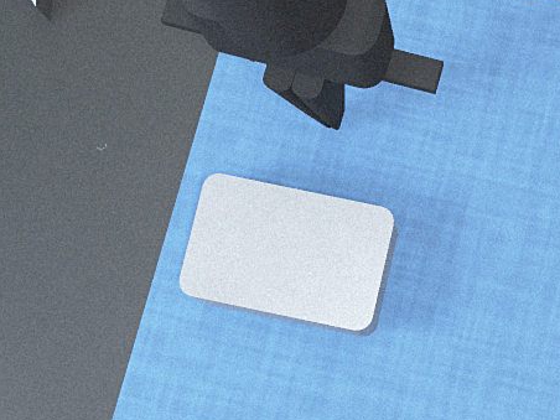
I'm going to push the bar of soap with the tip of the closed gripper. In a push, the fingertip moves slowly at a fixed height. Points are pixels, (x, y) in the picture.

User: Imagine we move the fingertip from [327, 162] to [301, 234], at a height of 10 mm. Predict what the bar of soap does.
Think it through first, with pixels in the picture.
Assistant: In the picture, it goes mostly down.
The center of mass is at [291, 256].
The push's line passes through the center of mass.
Pushing down, through the center of mass, slides it with almost no turn.
Answer: It slides along with almost no turn.
